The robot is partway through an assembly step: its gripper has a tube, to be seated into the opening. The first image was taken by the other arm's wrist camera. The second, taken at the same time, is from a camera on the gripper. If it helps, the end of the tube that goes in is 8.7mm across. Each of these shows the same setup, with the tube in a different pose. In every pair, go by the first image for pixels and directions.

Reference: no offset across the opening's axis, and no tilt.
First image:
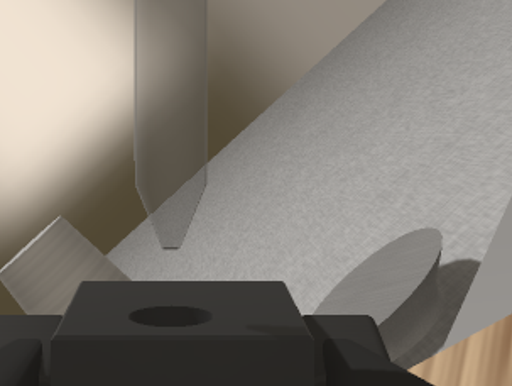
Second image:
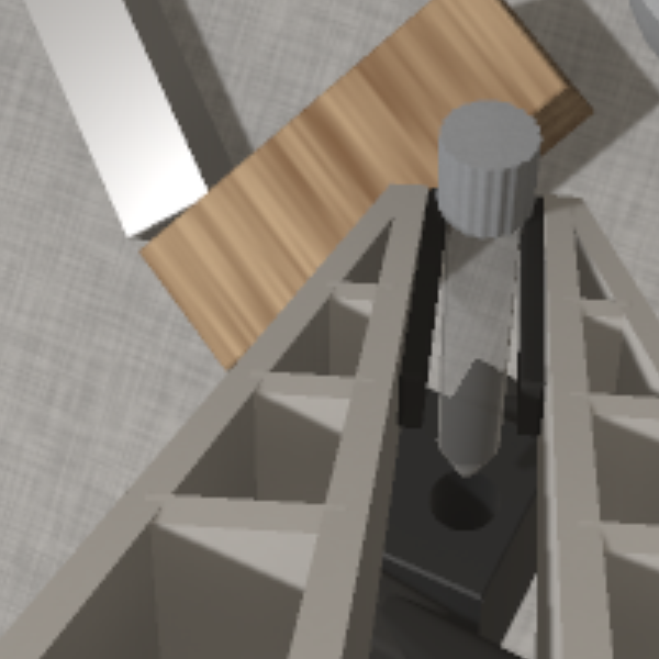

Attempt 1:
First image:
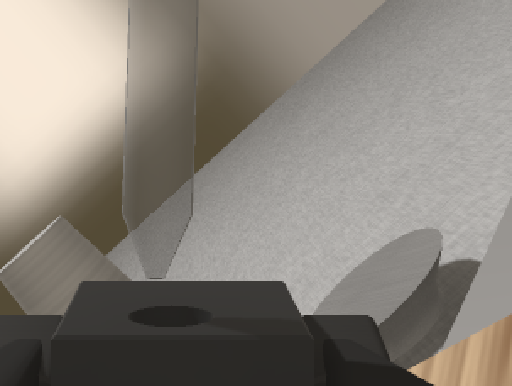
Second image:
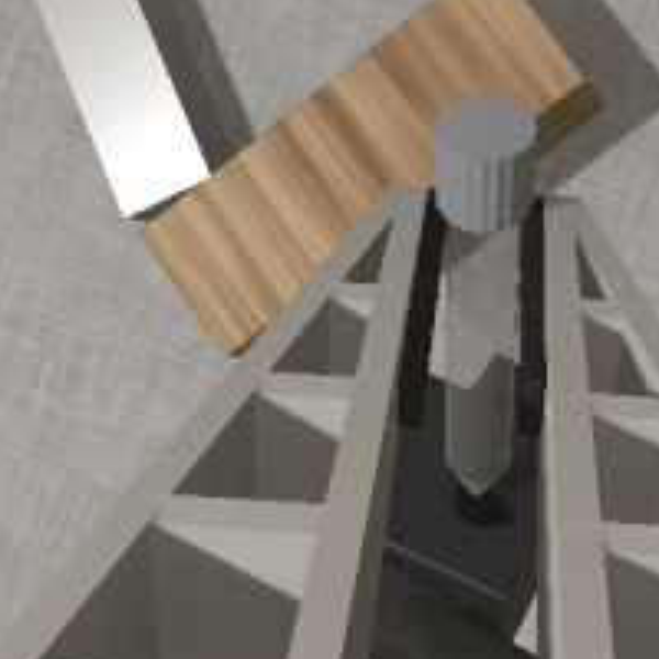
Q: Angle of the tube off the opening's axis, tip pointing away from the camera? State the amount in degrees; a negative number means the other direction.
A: -6

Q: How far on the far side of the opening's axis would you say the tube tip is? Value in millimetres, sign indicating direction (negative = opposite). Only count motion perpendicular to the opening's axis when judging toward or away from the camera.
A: 1
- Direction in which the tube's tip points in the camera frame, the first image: [-0.03, 1.00, -0.08]

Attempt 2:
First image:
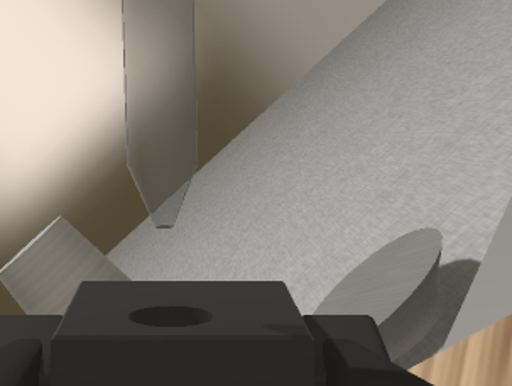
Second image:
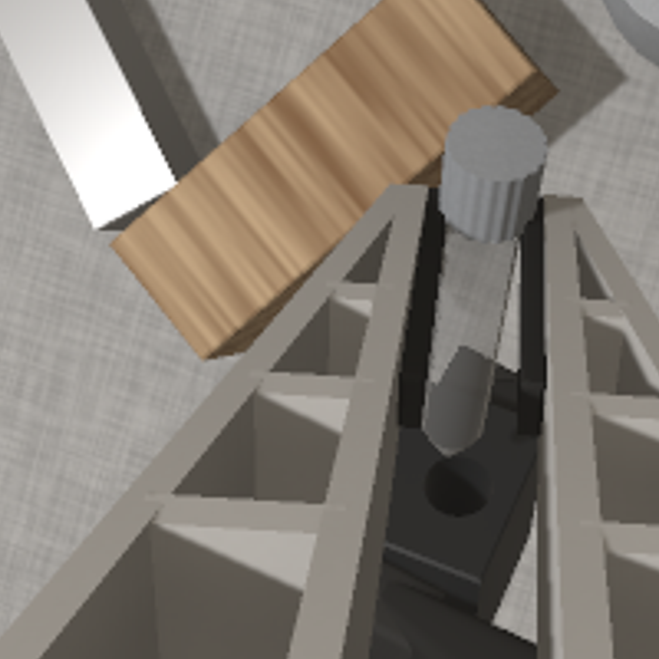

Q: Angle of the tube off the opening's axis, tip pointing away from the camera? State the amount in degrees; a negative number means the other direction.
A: 3

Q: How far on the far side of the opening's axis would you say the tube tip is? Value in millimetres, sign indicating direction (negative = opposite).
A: 2
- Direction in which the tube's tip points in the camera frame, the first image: [0.03, 1.00, 0.07]
